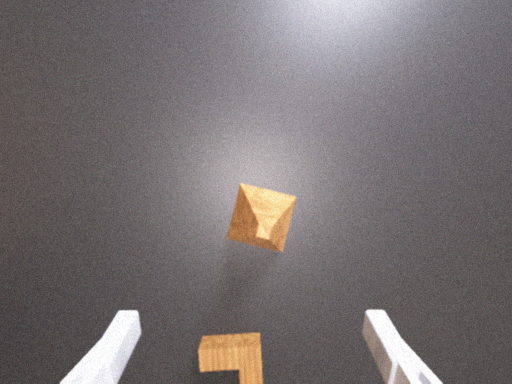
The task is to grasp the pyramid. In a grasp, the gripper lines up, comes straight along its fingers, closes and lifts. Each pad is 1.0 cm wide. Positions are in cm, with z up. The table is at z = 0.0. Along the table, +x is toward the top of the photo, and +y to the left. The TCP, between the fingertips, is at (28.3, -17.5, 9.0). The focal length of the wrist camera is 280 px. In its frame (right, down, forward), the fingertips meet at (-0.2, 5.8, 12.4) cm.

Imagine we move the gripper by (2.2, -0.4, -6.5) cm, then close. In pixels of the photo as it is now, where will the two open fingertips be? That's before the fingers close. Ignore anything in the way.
(185, 239) and (332, 239)

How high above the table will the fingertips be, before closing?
2.5 cm

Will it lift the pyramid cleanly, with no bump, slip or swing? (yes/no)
yes

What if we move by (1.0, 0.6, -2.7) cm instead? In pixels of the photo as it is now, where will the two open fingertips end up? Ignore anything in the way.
(147, 276) and (332, 277)

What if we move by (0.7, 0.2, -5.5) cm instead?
(171, 266) and (327, 266)
